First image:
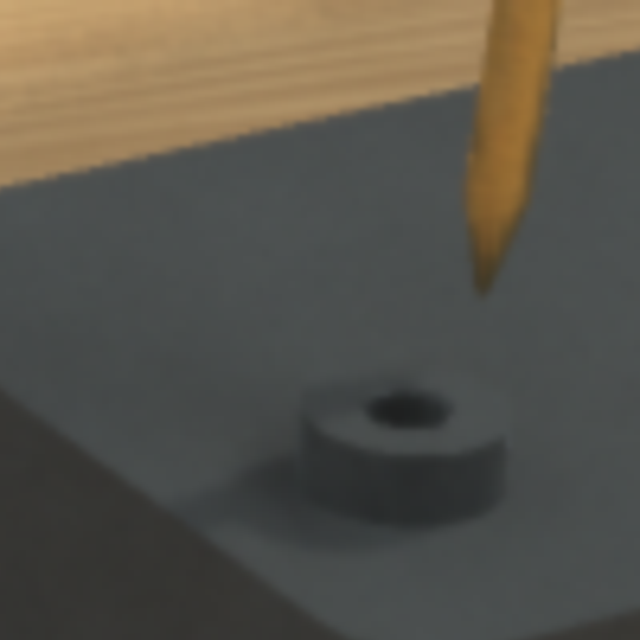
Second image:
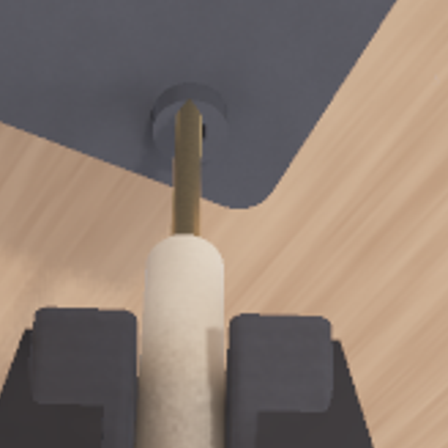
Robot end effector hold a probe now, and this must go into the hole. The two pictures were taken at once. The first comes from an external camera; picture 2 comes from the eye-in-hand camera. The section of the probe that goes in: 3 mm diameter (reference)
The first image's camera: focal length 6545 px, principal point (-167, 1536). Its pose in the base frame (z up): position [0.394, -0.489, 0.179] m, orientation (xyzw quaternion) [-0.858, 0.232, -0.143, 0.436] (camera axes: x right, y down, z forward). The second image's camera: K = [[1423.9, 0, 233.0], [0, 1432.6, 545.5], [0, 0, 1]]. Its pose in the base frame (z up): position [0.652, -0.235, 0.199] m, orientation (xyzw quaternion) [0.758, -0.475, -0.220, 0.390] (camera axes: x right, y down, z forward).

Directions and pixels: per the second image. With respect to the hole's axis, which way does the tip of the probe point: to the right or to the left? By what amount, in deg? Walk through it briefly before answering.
Tip at (189, 100)
50 mm back along its center line: (182, 355)
If it were straight, that would be at (198, 424)
The difference has a component of 14.0 px to the left
At about 10.78 px/mm, that's 14.0 / 10.78 = 1.3 mm
Its rear end leans asin(1.3 / 50) = 1° that way, so its tip points to the right
Answer: 1° right
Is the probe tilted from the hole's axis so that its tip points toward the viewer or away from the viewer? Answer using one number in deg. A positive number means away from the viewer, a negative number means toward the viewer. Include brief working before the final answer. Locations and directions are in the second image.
If it were straight, the probe would be seen about 36° from end-on
It's seen about 26° from end-on
Its rear end leans 36 - 26 = 10° toward the viewer, so its tip points away from the viewer
Answer: 10
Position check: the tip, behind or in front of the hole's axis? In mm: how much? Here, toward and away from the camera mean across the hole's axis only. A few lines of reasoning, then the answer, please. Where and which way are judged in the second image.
The second image: tip at (189, 100), hole at (190, 132)
The first image: tip at (481, 297), hole at (407, 408)
Let g be the gap along the axis, d the offset away from the second image's camera, and s the offset to the right in the second image
s ≈ 0.0 mm
In the second image it looks -3.6 mm out along the axis: 0.6 g + 0.8 d = -3.6
In the first image it looks 5.0 mm out along the axis: 0.9 g - 0.39 d - 0.18 s = 5.0
Solving: g = 2.7 mm, d = -6.5 mm
Answer: 6.5 mm in front
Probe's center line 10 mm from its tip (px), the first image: (516, 71)
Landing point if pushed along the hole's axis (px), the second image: (188, 86)
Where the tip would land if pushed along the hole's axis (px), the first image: (475, 355)
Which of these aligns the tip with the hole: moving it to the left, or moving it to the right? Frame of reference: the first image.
Left
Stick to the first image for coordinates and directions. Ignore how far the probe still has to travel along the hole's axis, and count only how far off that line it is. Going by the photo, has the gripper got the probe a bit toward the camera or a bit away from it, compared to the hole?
A bit away from the camera, 6.0 mm.
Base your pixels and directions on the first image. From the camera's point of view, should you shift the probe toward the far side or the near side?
The near side
